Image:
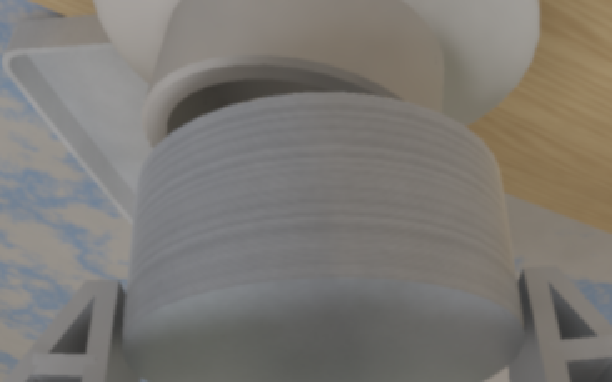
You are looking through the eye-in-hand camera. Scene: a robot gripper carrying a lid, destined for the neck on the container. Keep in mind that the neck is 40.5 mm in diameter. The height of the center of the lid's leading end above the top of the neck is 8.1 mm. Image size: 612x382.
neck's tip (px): (286, 153)
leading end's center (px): (318, 200)
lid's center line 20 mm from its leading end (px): (323, 349)
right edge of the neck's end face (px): (428, 176)
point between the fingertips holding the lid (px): (322, 302)
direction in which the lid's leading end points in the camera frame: [-0.03, -0.77, 0.63]
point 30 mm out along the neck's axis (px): (249, 365)
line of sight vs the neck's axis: 59 deg
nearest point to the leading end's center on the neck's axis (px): (277, 206)
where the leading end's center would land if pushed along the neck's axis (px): (327, 146)
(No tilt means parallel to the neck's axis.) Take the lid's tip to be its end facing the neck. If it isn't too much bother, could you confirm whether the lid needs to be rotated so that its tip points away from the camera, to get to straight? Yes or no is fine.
No
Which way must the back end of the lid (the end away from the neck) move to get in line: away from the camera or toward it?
Away from the camera
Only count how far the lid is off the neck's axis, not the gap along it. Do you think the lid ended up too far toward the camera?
Yes
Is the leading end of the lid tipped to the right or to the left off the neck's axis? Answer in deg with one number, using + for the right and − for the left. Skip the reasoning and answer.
-9
